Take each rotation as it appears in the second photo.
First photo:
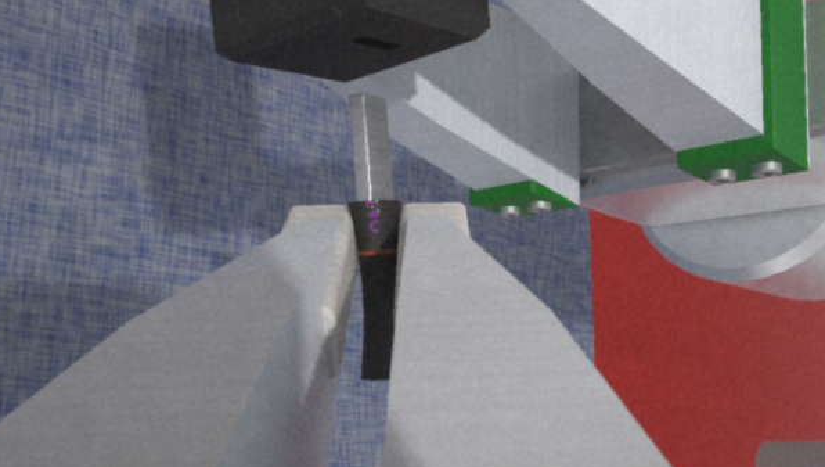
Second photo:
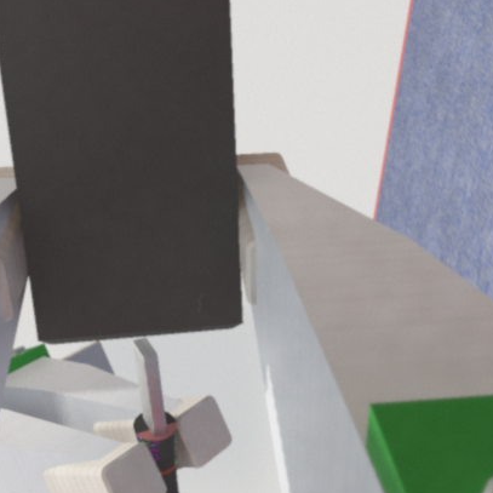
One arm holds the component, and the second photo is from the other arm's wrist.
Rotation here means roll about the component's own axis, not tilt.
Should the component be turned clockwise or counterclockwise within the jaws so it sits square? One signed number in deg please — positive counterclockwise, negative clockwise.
24
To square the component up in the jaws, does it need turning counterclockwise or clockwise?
Counterclockwise
